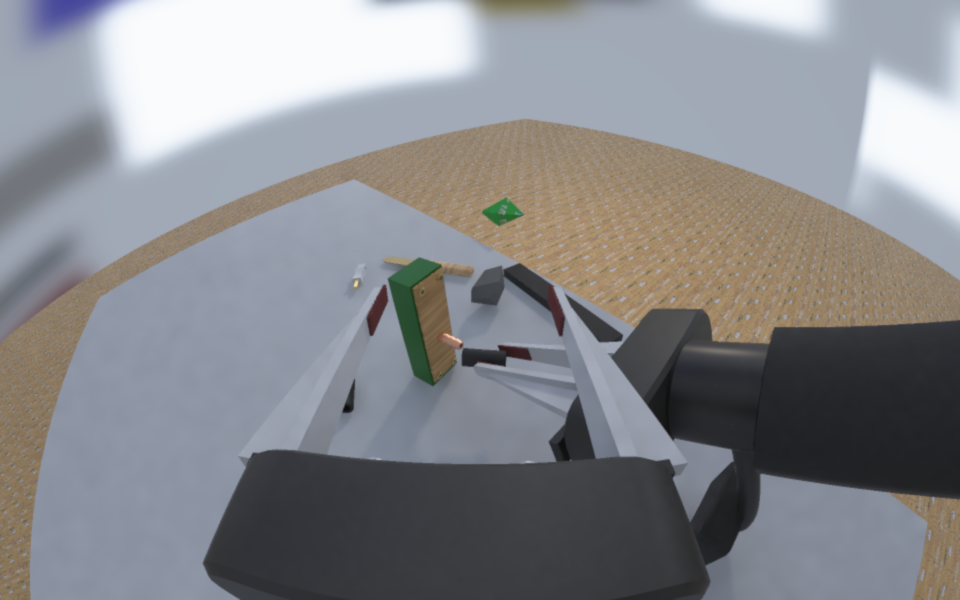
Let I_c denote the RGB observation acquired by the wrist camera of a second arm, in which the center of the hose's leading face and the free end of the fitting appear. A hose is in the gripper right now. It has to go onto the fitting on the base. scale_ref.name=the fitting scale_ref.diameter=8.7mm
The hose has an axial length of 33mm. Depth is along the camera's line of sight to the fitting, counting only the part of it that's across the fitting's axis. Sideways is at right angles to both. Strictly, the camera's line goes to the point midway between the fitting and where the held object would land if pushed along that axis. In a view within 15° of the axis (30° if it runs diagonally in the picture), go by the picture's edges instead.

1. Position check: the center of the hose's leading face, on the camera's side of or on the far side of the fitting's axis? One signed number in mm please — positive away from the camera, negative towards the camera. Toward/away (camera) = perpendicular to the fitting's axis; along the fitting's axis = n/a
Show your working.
Leading end at (462, 357), fitting at (461, 345)
Gap along the axis ≈ 6.4 mm
Pushed straight on, it lands at (456, 354)
Its miss has a component of 0.8 px towards the camera
Scale that way ≈ 0.64 px/mm
Offset = 0.8 / 0.64 = 1.2 mm
Answer: -1.2

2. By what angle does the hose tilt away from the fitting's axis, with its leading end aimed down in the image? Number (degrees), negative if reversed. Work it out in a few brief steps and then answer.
Leading end at (462, 357)
30 mm back along its center line: (501, 359)
If it were straight, that would be at (495, 372)
The difference has a component of 14.0 px up in the image
At about 1.33 px/mm, that's 14.0 / 1.33 = 10.5 mm
Its rear end leans asin(10.5 / 30) = 20° that way, so its leading end points down in the image
Answer: +20

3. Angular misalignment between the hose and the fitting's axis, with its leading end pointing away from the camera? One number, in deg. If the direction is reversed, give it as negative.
-19
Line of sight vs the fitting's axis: 60°
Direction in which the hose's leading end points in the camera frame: [-0.99, -0.05, 0.13]
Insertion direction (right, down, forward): [-0.81, -0.30, 0.50]
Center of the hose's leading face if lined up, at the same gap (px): (467, 348)
